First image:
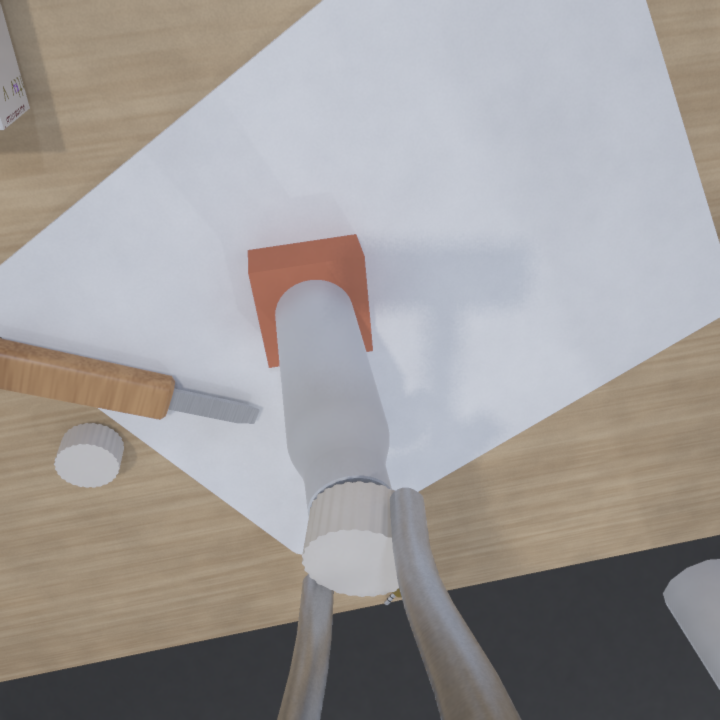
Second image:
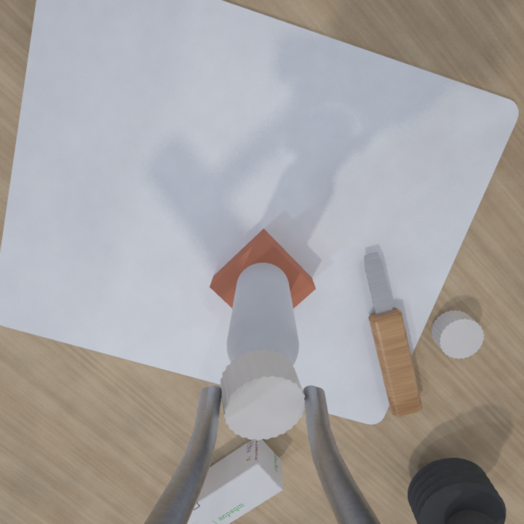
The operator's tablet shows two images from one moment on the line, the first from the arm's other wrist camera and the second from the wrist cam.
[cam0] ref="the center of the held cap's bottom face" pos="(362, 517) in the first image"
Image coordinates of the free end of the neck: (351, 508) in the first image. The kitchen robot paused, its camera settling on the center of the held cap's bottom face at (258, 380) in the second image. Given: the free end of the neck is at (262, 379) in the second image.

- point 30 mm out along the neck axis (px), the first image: (370, 608)
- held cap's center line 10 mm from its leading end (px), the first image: (359, 549)
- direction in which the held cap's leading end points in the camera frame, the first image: [0.07, -0.61, 0.79]
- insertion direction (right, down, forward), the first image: [-0.16, -0.57, 0.80]
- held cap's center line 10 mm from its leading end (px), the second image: (263, 399)
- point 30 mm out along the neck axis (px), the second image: (262, 431)
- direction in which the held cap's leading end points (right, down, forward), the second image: [-0.17, -0.42, 0.89]
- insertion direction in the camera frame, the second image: [0.00, -0.28, 0.96]
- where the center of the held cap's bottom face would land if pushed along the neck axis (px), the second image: (258, 375)
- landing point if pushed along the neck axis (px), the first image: (360, 506)
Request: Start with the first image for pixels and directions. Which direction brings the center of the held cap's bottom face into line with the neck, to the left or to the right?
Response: left
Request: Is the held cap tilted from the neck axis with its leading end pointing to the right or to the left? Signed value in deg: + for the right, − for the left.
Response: 14
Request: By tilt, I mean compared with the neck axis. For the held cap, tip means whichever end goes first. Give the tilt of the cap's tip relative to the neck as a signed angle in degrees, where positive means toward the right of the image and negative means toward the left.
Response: +14°
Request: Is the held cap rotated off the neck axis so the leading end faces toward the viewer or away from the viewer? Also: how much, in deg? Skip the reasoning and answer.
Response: 0°
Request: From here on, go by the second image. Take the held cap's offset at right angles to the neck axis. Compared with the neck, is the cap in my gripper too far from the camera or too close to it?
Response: It's too close to the camera.
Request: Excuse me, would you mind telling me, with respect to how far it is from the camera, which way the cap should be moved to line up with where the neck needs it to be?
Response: Farther from the camera
